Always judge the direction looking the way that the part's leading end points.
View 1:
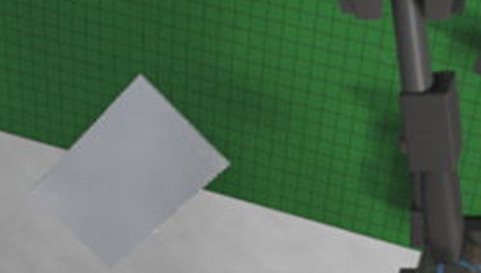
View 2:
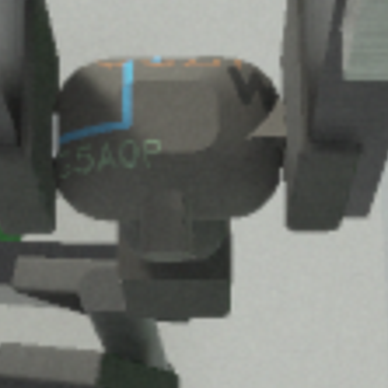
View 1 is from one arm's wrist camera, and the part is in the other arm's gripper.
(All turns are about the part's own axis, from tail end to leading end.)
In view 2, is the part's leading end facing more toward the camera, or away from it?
Away
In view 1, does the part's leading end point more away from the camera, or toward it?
Toward
